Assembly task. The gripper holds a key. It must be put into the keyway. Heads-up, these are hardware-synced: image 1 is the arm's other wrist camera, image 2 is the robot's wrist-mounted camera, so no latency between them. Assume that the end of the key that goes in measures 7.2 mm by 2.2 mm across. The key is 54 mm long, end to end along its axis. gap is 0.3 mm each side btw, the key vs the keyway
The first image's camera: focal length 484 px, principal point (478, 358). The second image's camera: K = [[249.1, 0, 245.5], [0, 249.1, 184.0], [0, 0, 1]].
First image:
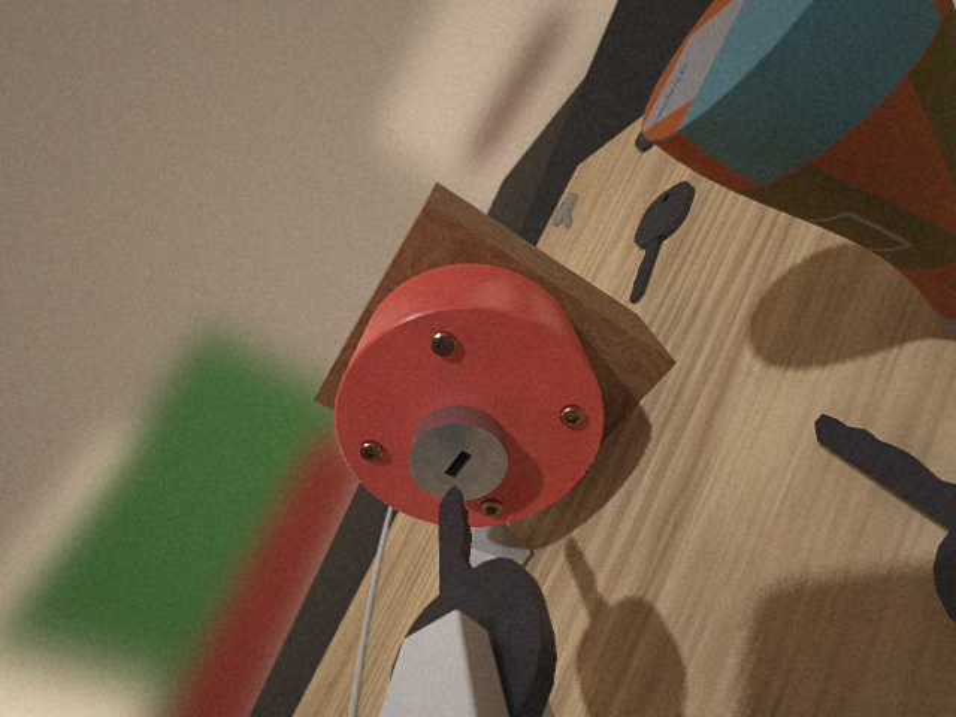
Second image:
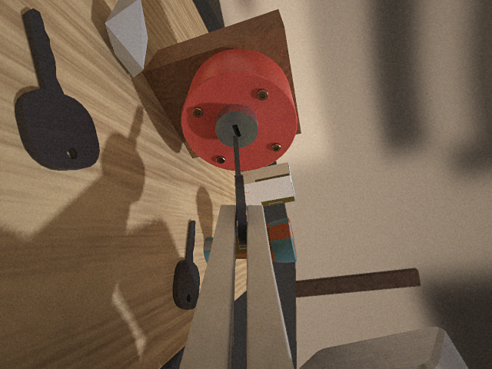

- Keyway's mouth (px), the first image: (458, 464)
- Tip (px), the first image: (454, 491)
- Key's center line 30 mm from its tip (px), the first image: (461, 599)
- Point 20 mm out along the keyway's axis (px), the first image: (455, 532)
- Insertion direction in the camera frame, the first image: [-0.01, -0.46, 0.89]
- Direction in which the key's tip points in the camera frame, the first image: [-0.08, -0.30, 0.95]
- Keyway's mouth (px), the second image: (236, 130)
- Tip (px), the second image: (235, 137)
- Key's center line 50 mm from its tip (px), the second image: (242, 231)
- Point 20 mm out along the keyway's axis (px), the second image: (235, 155)
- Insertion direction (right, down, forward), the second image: [0.01, -0.73, 0.69]
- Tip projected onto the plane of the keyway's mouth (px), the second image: (235, 128)
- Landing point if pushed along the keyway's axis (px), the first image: (455, 468)
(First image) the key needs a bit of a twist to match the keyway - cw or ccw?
ccw
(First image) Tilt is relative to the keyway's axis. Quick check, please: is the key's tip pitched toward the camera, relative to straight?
No
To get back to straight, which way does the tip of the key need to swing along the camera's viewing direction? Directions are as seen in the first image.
Toward the camera
